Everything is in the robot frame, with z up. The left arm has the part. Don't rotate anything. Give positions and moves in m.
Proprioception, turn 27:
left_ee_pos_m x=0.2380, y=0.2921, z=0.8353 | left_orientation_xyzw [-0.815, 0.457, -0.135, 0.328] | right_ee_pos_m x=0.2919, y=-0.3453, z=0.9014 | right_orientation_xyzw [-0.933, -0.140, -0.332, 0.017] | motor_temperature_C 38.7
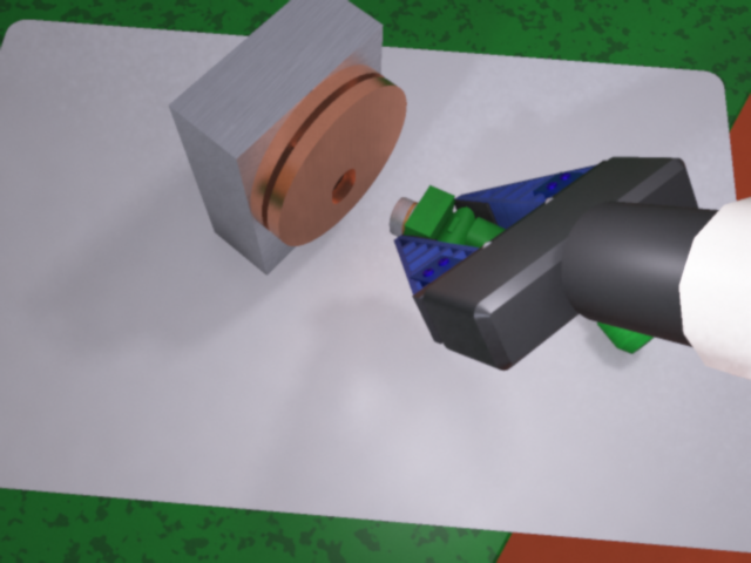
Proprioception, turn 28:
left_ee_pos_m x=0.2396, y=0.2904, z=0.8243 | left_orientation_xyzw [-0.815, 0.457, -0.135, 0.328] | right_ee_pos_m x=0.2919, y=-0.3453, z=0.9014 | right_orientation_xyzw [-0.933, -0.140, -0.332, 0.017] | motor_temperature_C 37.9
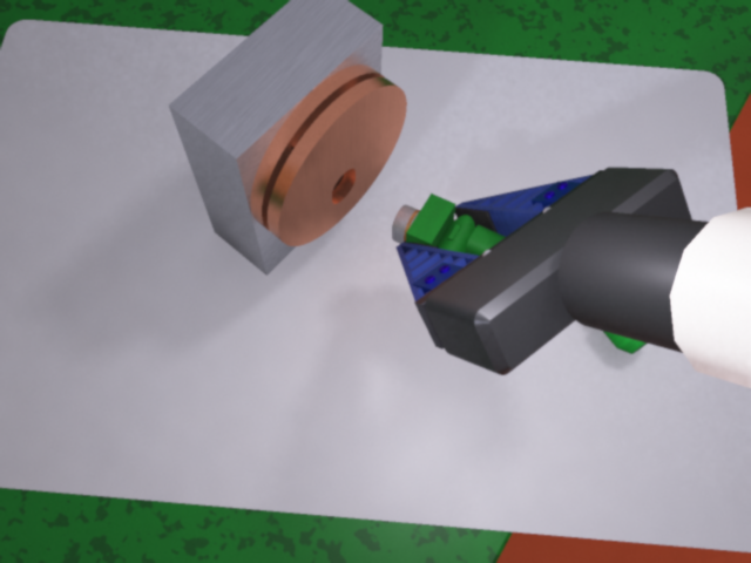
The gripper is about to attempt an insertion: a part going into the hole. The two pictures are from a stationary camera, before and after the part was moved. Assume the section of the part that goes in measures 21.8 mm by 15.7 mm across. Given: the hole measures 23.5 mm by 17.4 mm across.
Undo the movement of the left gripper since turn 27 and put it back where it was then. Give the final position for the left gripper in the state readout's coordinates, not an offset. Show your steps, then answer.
Now at x=0.2396, y=0.2904, z=0.8243
Move by x=-0.0016, y=0.0017, z=0.0110
x: 0.2396 - 0.0016 = 0.2380
y: 0.2904 + 0.0017 = 0.2921
z: 0.8243 + 0.0110 = 0.8353
Answer: x=0.2380, y=0.2921, z=0.8353
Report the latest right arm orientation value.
[-0.933, -0.140, -0.332, 0.017]
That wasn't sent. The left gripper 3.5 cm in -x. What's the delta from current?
x=-0.0350, y=0.0000, z=0.0000
